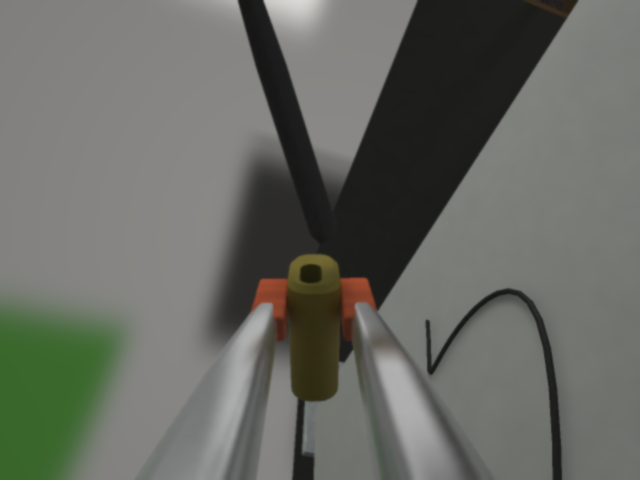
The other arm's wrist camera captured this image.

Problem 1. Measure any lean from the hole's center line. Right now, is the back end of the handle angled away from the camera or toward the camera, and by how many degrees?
Away from the camera, 13 degrees
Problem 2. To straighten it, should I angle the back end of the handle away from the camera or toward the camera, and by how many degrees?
Toward the camera, 13 degrees
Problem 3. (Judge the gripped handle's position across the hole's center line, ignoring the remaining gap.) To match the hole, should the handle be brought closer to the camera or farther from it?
Closer
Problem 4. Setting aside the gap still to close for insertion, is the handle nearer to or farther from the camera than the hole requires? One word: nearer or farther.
farther
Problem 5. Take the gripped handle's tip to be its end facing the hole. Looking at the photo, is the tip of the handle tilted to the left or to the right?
To the right.
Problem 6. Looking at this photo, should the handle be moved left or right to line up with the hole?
It should be moved left.
